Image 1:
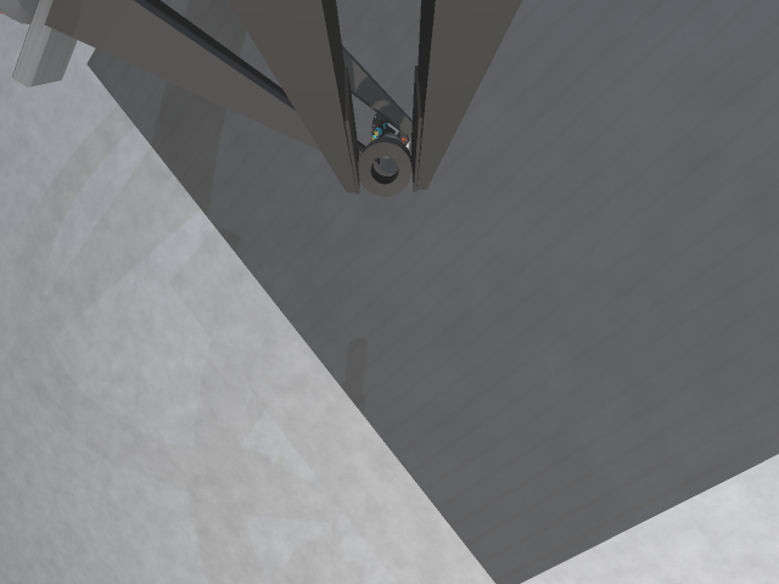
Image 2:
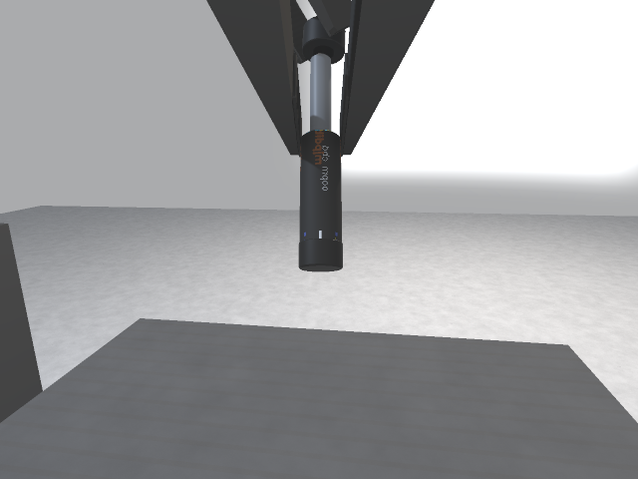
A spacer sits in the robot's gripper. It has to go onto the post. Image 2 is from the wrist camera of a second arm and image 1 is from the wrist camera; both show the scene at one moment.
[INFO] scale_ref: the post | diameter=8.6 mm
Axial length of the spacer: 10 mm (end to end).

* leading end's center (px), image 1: (386, 163)
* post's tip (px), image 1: (392, 162)
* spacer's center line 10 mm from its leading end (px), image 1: (384, 170)
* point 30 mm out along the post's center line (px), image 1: (394, 185)
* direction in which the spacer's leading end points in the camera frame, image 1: [0.05, -0.46, 0.89]
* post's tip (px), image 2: (320, 56)
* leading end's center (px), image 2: (323, 52)
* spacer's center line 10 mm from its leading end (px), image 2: (324, 31)
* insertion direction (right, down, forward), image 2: [0.00, 0.97, -0.23]
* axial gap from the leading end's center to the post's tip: 1 mm
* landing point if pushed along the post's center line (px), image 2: (323, 54)
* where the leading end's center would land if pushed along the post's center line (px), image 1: (386, 162)

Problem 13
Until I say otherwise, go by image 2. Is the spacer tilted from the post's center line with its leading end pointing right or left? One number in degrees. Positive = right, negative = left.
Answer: -2.6

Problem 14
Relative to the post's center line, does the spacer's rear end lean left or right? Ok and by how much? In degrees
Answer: right, 2.6°

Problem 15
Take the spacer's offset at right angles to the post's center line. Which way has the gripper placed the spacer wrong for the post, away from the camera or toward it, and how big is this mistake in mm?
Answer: Toward the camera, 2 mm.

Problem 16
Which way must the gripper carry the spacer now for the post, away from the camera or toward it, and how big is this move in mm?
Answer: Away from the camera, 2 mm.

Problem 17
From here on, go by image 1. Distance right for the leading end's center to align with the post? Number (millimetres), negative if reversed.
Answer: 2

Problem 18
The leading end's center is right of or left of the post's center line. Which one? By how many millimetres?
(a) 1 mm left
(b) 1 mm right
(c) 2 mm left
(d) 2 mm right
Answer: c

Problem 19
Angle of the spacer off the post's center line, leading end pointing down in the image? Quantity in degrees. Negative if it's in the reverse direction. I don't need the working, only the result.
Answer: -0.3
